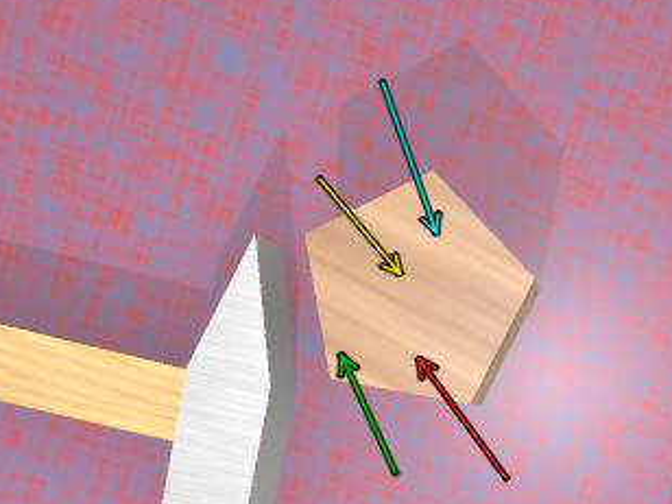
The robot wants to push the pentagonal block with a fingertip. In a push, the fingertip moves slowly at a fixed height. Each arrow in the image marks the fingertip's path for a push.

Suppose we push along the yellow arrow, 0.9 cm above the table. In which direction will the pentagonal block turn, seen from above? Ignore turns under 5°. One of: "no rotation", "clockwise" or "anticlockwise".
no rotation
